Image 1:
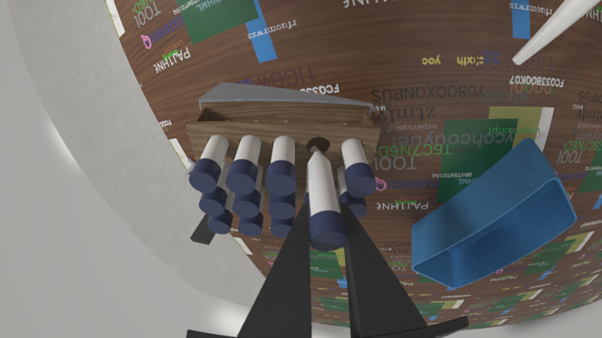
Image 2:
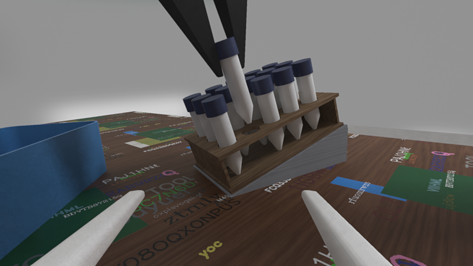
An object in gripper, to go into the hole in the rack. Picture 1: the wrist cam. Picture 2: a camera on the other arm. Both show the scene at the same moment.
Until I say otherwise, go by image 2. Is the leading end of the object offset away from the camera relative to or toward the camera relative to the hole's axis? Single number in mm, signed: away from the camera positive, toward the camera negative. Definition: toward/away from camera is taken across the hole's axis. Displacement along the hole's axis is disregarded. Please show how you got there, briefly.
Image 2: tip at (249, 122), hole at (250, 130)
Image 1: tip at (317, 153), hole at (318, 146)
Let g be the gap along the axis, d the offset away from image 2's camera, and s the offset to the right in image 2
s ≈ 1.1 mm
In image 2 it looks 7.7 mm out along the axis: 0.94 g + 0.35 d = 7.7
In image 1 it looks -1.6 mm across the axis (right is positive): -0.6 d - 0.8 s = -1.6
Solving: g = 7.7 mm, d = 1.2 mm
Answer: 1.2

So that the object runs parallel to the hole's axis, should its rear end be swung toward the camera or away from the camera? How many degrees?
Away, 2°

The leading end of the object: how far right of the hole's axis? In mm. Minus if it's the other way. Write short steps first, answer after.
Tip at (249, 122), hole at (250, 130)
Gap along the axis ≈ 7.8 mm
Pushed straight in, it lands at (251, 129)
Its miss has a component of 1.1 px right
Scale that way ≈ 1.0 px/mm
Offset = 1.1 / 1.0 = 1.1 mm
Answer: 1.1
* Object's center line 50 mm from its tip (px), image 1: (323, 201)
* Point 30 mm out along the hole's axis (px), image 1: (320, 172)
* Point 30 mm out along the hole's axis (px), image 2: (241, 102)
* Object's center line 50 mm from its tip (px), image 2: (233, 74)
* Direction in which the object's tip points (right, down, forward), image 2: [0.31, 0.88, 0.37]
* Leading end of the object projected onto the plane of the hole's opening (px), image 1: (316, 147)
